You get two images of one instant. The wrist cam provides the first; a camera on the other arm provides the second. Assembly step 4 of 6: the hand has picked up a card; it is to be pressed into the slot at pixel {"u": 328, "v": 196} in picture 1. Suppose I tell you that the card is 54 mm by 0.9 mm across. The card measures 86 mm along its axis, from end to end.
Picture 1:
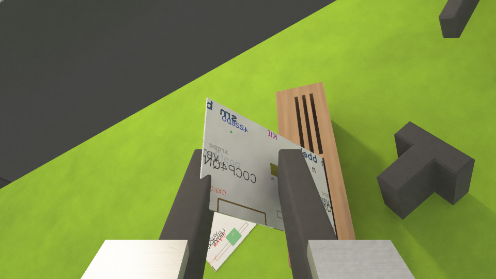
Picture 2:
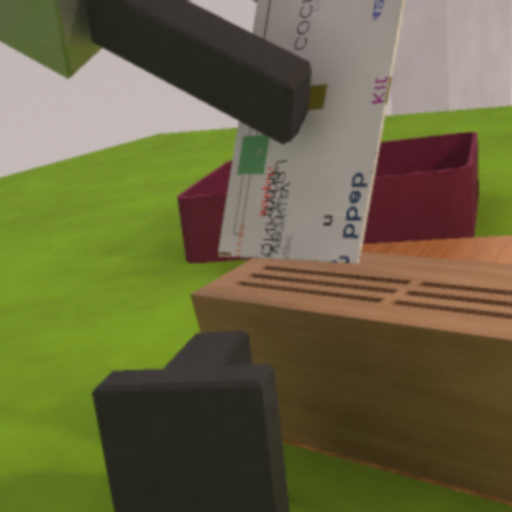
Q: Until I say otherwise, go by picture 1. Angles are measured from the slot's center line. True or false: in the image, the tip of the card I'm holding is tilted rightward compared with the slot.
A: True

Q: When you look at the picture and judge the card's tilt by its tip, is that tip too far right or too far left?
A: The tip is too far right.

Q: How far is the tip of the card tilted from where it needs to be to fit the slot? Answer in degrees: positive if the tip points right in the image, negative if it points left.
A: +32°

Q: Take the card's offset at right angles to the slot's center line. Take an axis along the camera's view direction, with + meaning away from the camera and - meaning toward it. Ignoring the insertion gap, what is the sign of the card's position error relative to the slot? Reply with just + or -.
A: -

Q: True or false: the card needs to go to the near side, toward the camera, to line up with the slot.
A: False
